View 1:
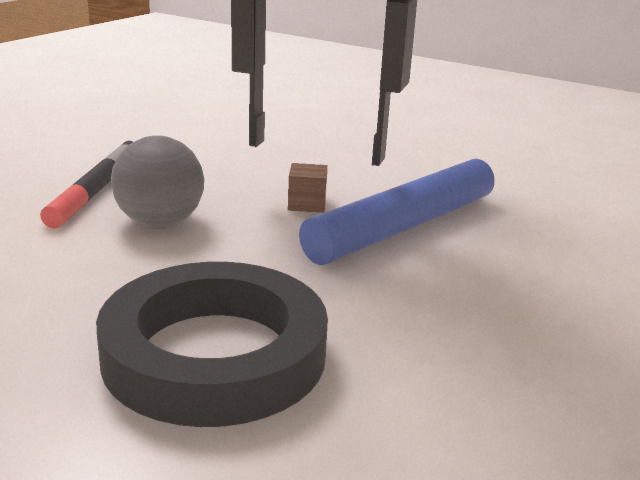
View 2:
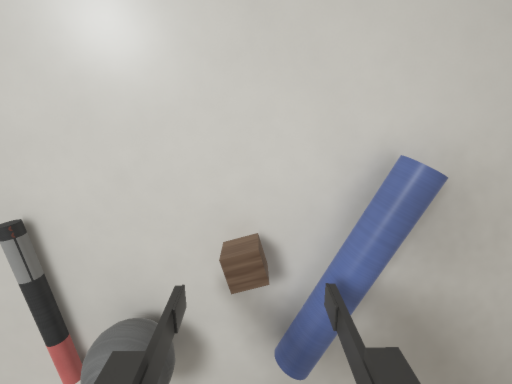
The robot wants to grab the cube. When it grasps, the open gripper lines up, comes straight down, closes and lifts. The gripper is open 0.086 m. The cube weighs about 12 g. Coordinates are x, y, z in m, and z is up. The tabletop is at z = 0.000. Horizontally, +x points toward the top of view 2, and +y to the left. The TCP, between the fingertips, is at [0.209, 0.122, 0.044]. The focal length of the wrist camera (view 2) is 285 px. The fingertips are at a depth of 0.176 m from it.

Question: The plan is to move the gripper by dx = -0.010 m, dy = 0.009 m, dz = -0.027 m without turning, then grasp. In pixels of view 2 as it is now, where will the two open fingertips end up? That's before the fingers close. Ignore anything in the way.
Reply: [183, 284] and [302, 283]

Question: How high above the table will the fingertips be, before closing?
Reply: 0.017 m

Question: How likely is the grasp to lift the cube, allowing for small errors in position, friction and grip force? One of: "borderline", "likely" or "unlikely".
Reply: borderline
